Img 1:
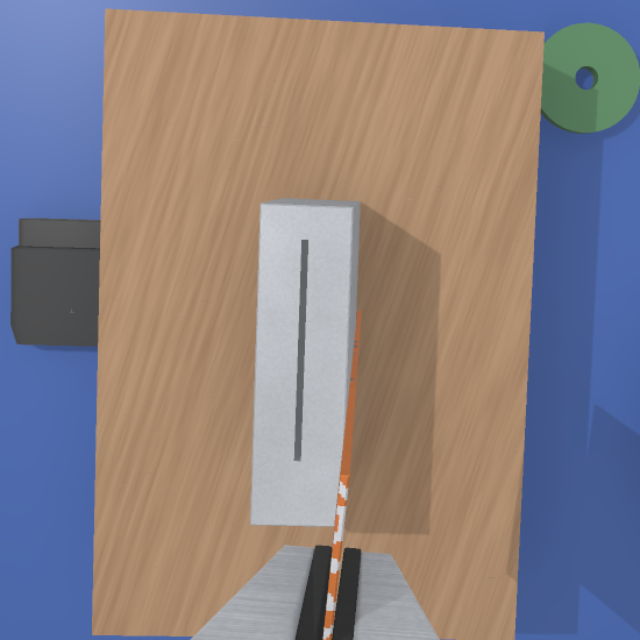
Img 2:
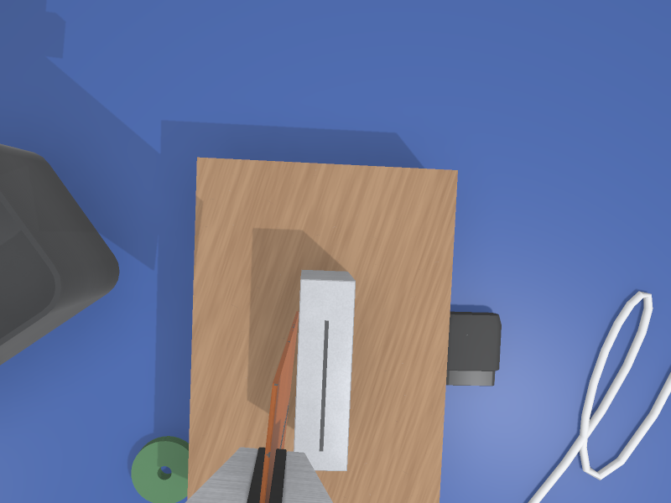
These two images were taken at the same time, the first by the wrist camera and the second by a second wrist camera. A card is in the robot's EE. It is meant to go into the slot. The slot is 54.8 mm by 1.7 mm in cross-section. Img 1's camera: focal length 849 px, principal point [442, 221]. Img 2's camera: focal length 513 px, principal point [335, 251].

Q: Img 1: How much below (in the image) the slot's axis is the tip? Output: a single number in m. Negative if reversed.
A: +0.0108

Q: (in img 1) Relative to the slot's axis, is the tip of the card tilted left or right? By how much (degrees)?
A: left, 1°

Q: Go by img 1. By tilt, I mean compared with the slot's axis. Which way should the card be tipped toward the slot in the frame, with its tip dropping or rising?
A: dropping

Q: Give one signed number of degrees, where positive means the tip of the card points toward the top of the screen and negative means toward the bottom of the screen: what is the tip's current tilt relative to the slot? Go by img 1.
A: 2

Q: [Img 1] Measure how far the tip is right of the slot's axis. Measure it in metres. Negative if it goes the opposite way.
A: +0.0129

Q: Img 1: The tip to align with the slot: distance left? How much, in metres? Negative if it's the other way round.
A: +0.0129

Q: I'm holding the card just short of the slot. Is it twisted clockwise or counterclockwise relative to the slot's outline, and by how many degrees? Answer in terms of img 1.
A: Clockwise, 4 degrees.

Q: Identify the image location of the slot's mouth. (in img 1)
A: [301, 351]

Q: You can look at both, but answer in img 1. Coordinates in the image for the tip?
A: [345, 441]

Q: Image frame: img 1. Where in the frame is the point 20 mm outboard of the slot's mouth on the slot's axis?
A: [291, 370]

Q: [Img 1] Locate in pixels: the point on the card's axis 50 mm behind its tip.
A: [334, 560]

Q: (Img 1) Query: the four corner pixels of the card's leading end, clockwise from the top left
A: [356, 317], [361, 317], [334, 562], [330, 561]

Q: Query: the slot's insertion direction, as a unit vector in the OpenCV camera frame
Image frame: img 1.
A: [-0.05, -0.06, 1.00]

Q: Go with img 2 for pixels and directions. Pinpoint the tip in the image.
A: [289, 390]

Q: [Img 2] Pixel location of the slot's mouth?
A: [324, 386]

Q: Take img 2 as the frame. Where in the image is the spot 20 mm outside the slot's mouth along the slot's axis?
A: [325, 403]

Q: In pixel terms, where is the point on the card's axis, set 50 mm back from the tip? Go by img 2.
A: [276, 452]

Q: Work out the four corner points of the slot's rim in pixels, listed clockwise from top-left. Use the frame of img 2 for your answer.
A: [324, 322], [328, 322], [323, 449], [319, 449]

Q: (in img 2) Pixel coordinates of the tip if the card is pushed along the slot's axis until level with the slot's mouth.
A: [292, 361]

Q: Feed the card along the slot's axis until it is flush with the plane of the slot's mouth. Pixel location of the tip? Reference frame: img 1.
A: [354, 393]

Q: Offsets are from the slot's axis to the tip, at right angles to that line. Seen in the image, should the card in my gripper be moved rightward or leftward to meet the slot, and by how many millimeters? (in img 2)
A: Rightward, 12.9 mm

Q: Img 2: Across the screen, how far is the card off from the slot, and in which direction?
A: 12.9 mm to the left
